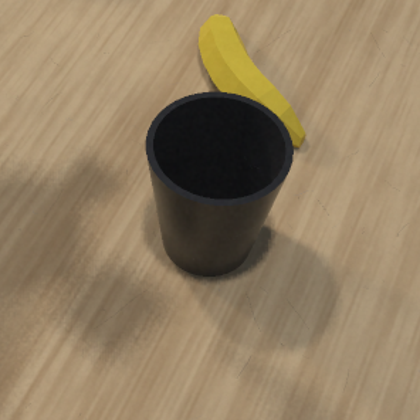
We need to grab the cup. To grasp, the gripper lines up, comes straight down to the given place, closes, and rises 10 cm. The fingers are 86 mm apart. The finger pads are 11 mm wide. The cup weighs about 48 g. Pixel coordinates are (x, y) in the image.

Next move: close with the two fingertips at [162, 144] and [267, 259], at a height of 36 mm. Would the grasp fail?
No.
